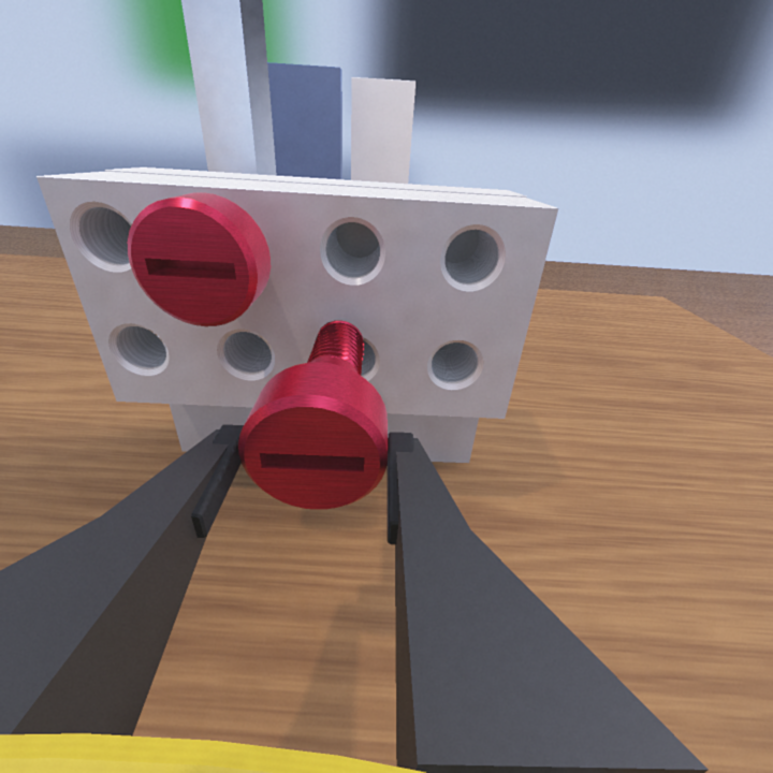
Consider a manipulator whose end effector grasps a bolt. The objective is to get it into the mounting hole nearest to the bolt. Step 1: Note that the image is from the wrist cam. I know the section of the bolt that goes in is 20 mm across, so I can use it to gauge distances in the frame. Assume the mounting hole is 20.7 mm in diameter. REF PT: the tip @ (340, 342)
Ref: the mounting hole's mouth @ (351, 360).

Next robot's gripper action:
Move the bolt 6.1 mm right and 10.2 mm away from the camera. Then slide it straight in.
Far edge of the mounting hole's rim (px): (347, 380)
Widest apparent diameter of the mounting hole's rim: 47 px
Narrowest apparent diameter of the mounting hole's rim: 42 px
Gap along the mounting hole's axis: 5.3 mm
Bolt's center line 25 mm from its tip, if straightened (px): (333, 370)
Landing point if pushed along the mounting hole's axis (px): (341, 336)
